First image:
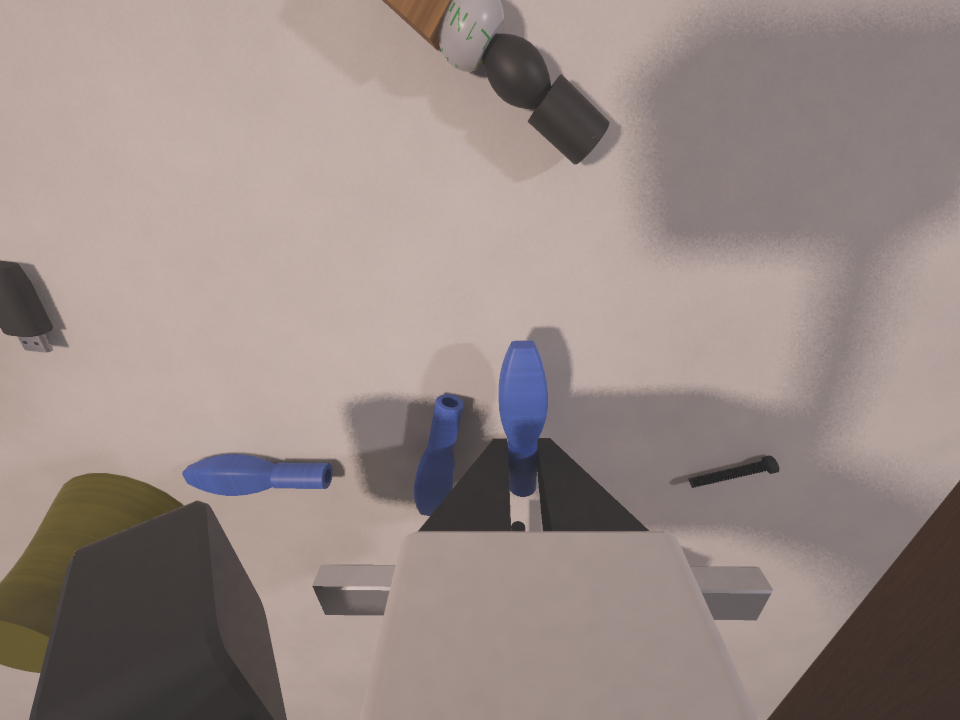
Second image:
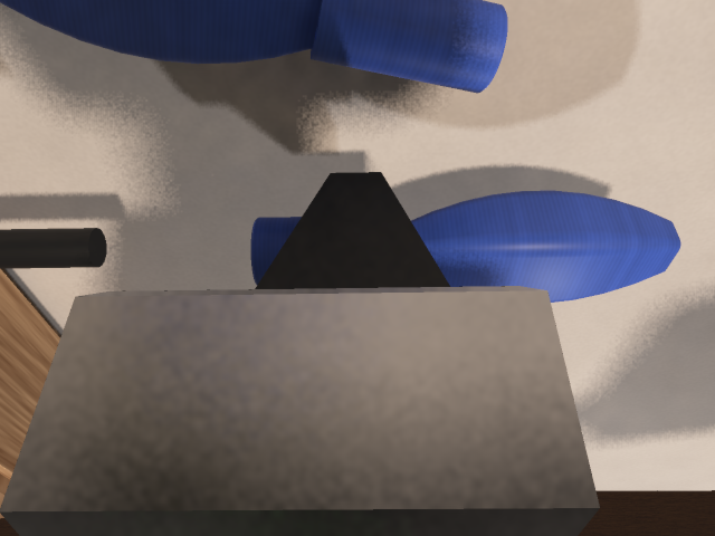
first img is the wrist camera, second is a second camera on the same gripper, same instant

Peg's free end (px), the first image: [518, 527]
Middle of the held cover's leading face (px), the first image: [522, 486]
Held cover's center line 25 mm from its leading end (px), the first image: [522, 430]
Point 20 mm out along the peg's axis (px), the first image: [518, 489]
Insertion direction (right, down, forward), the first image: [0.05, 0.87, 0.49]
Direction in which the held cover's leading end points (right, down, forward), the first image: [0.05, 0.87, 0.49]
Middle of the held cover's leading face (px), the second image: [257, 252]
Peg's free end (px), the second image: [97, 247]
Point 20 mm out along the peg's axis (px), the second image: [244, 245]
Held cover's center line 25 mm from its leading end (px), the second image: [439, 250]
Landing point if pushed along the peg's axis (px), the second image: [102, 254]
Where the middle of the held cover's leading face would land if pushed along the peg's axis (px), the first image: [522, 527]
